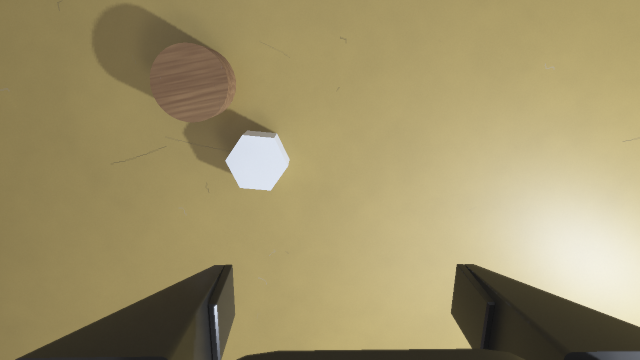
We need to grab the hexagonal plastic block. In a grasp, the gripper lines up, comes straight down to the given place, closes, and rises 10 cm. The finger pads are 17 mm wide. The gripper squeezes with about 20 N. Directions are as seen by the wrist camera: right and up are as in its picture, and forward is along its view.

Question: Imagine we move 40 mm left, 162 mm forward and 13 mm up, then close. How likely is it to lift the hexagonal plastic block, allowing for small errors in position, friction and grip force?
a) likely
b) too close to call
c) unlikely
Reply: c
